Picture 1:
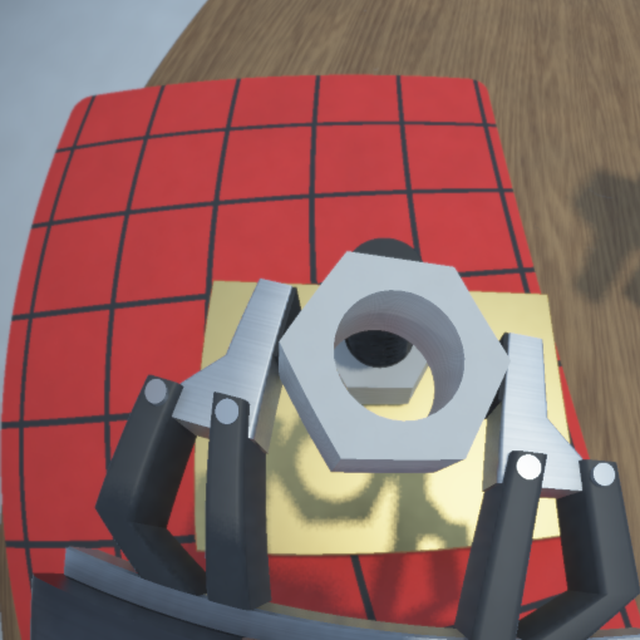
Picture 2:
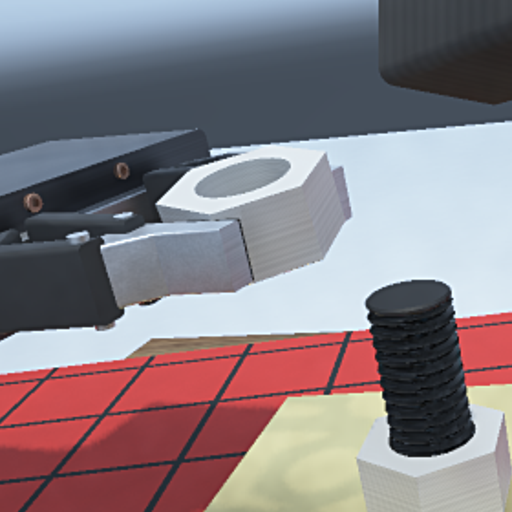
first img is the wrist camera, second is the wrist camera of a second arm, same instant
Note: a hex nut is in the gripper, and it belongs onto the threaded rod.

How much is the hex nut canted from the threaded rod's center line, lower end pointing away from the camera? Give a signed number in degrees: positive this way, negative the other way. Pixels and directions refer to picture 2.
8

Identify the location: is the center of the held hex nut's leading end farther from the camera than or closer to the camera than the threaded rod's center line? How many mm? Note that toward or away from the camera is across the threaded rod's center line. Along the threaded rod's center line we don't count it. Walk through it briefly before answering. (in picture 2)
Picture 2: lower end at [267, 247], threaded rod at [407, 293]
Picture 1: lower end at [379, 383], threaded rod at [385, 271]
Let g be the gap along the axis, d the offset away from picture 2's camera, and s the offset to the right in picture 2
s ≈ -33.7 mm
In picture 2 it looks 18.4 mm out along the axis: 0.94 g + 0.33 d + 0.02 s = 18.4
In picture 1 it looks 0.8 mm across the axis (right is positive): -0.91 d - 0.41 s = 0.8
Solving: g = 15.3 mm, d = 14.3 mm
Answer: 14.3 mm farther

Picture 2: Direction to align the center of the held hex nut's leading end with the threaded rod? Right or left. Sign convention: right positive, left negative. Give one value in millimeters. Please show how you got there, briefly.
Lower end at [267, 247], threaded rod at [407, 293]
Gap along the axis ≈ 15.4 mm
Pushed straight on, it lands at [279, 301]
Its miss has a component of 127.1 px left
Scale that way ≈ 3.78 px/mm
Offset = 127.1 / 3.78 = 33.6 mm
Answer: 33.6
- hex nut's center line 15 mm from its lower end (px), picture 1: [394, 362]
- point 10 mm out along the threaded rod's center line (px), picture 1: [387, 252]
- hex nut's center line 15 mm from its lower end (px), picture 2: [249, 196]
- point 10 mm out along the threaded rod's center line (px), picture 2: [401, 258]
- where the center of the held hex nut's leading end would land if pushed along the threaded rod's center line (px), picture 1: [378, 403]
